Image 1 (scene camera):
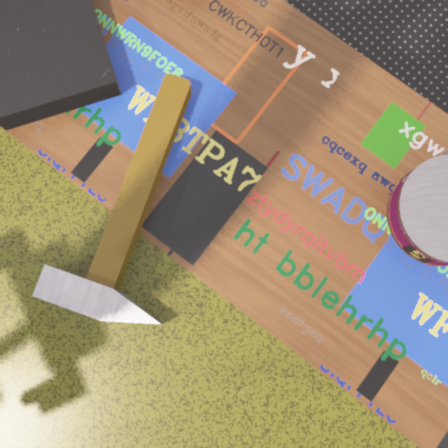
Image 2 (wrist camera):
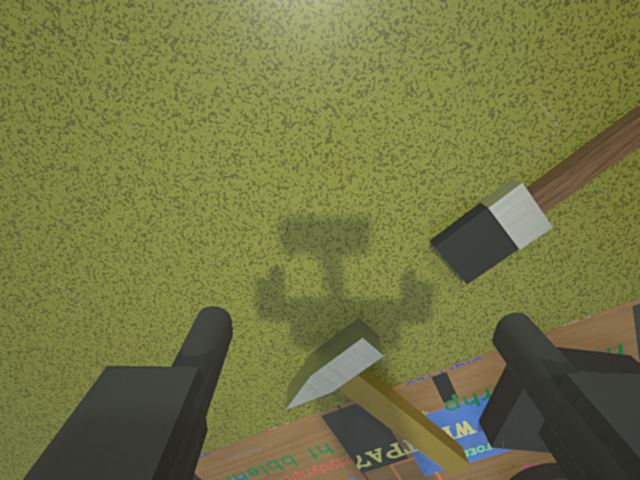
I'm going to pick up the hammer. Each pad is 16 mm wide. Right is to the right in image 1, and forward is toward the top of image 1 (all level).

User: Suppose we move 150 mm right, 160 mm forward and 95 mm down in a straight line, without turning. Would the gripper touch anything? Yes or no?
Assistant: No
